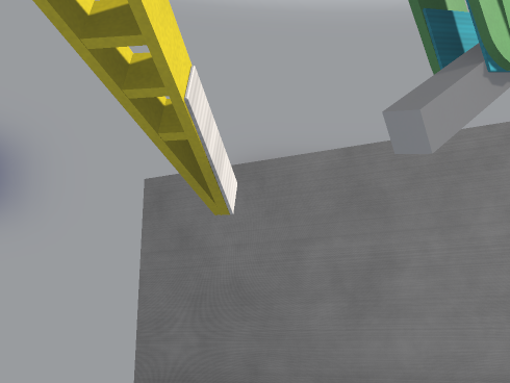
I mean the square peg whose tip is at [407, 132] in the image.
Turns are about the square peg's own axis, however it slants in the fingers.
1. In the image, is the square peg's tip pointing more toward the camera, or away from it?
toward
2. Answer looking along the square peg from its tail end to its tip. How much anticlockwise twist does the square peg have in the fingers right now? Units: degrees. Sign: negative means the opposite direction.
20
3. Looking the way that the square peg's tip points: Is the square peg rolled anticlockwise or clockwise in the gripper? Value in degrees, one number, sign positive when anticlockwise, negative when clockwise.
20
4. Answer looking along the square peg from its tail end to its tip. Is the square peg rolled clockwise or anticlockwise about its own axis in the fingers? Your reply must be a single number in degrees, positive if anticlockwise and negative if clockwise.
20
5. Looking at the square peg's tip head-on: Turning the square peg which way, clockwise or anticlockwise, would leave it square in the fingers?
anticlockwise
